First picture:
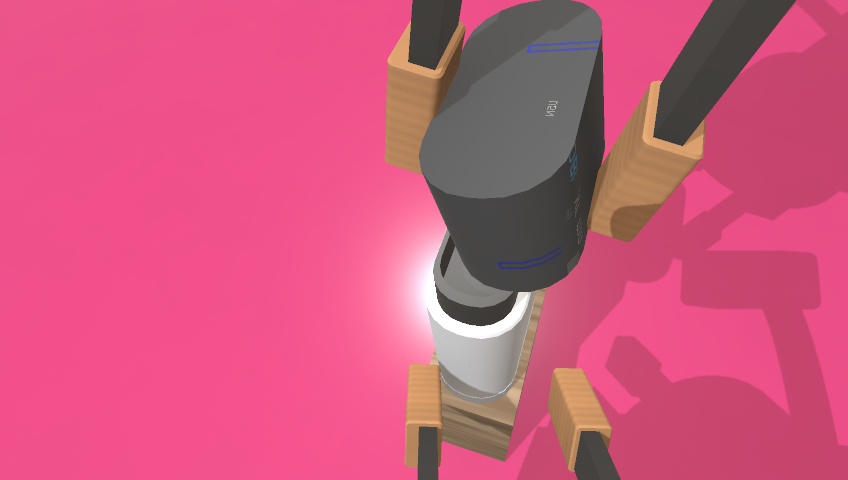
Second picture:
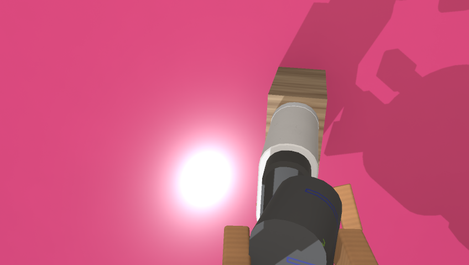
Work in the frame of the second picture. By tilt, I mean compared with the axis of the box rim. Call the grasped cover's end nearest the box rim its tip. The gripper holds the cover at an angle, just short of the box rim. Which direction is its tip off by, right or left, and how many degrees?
Right, 12 degrees
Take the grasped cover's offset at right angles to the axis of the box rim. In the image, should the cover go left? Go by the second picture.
Yes
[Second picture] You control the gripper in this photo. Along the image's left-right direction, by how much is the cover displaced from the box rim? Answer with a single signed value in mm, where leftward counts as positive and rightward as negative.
-9.9 mm
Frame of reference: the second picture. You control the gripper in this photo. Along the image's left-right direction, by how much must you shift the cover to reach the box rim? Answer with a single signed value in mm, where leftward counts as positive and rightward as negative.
+9.9 mm
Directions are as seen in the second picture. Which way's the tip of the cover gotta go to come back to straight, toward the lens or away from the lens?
Away
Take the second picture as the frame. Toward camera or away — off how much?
0.8 mm toward the camera.
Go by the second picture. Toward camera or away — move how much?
0.8 mm away from the camera.
